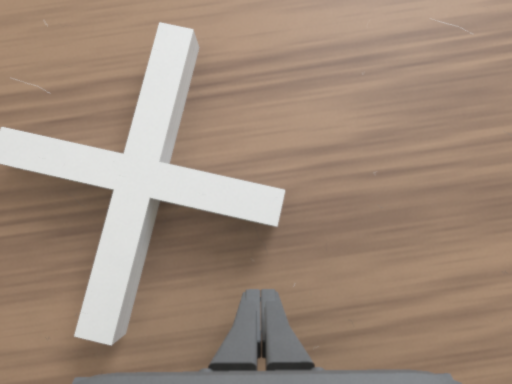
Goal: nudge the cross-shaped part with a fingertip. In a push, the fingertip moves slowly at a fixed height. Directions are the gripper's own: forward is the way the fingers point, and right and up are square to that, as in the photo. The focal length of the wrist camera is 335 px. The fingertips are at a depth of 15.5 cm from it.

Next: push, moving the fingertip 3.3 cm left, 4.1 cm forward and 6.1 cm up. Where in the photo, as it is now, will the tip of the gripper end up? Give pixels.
(190, 141)

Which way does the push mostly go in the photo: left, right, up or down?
up

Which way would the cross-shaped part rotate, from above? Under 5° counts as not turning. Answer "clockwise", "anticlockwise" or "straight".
anticlockwise

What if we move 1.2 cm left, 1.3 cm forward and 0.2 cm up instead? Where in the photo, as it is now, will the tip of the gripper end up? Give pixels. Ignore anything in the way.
(234, 274)
